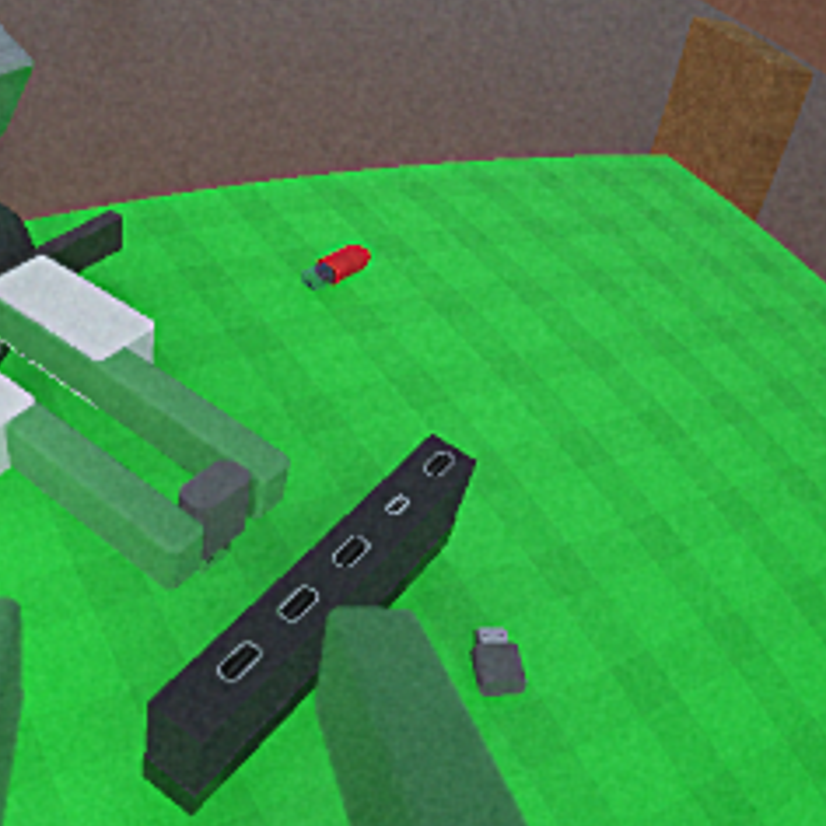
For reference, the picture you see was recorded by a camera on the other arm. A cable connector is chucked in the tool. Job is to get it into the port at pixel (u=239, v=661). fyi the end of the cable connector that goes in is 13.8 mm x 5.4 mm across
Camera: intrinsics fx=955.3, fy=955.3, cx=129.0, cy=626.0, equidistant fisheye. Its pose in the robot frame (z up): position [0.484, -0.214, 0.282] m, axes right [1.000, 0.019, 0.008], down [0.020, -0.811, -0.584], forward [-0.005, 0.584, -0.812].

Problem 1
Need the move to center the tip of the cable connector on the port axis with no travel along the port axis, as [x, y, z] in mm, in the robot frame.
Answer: [13.2, 5.0, 0.0]
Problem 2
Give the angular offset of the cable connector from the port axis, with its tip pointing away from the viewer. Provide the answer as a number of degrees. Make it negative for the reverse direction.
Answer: -2.6
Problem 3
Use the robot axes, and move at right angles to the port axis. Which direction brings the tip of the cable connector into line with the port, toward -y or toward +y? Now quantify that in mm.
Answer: +y, 5 mm
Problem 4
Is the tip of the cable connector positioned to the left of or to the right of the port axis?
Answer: Left
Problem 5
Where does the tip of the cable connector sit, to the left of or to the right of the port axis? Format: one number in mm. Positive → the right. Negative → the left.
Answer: -12
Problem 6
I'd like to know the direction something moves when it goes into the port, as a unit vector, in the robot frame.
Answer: [0.00, 0.00, -1.00]
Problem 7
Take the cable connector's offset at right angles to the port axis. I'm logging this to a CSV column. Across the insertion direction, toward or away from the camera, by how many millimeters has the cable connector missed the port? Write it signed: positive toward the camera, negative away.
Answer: 7
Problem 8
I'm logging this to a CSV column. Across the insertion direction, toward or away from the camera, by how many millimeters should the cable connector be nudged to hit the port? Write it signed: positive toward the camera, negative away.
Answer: -7
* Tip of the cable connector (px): [208, 557]
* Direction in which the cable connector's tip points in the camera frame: [0.00, 0.62, 0.78]
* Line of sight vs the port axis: 34.3°
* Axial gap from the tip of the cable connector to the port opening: 53 mm
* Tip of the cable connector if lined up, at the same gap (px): [260, 543]
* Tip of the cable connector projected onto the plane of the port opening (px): [195, 675]
